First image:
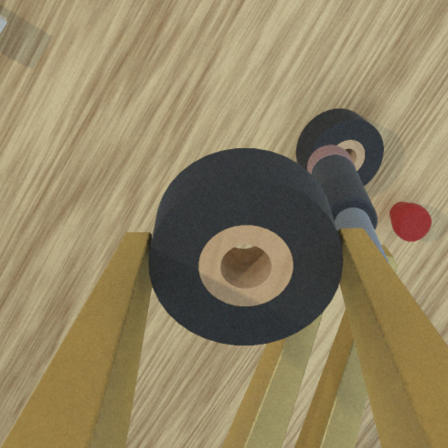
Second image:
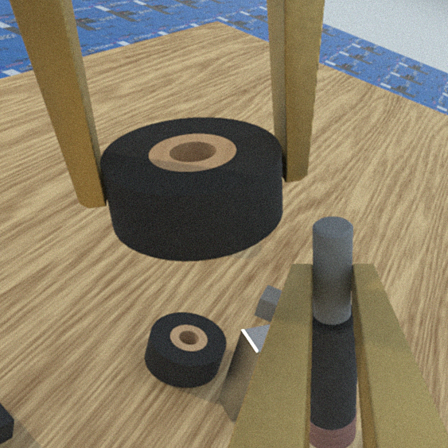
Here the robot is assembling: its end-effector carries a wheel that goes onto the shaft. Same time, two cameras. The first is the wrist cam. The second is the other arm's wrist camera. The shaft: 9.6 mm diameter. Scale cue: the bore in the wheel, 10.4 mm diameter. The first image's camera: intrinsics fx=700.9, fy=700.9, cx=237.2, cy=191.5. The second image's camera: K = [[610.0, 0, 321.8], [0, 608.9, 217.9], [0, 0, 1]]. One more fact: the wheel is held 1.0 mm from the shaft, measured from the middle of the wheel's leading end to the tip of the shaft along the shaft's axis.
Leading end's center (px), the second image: (199, 214)
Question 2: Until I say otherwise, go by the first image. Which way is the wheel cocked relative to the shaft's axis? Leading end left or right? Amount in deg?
Right, 1°
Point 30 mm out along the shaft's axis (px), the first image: (399, 348)
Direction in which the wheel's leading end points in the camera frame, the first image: [-0.02, -0.43, 0.90]
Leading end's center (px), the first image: (244, 228)
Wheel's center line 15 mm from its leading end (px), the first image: (245, 263)
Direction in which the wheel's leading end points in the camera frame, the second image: [-0.01, 0.85, 0.53]
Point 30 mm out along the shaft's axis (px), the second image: (334, 101)
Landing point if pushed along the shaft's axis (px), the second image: (200, 217)
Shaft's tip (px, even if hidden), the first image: (370, 271)
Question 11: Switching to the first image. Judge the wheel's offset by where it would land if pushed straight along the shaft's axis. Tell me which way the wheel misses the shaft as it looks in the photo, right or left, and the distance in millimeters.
Left, 25.8 millimeters
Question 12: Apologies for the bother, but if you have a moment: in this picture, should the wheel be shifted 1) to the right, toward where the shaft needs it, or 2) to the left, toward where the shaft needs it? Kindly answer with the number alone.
1
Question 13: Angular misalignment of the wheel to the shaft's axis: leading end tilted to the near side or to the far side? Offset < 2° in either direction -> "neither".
Near side
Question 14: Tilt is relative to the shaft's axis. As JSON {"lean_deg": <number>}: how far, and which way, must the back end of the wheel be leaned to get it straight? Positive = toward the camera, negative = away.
{"lean_deg": 2}
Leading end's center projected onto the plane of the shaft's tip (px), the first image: (243, 226)
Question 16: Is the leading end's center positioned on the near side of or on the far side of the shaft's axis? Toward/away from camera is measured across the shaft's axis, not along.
Near side
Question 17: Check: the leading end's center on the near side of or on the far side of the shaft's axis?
Near side
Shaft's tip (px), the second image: (332, 225)
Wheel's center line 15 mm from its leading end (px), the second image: (193, 157)
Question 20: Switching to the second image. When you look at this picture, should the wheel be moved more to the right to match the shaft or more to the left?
right
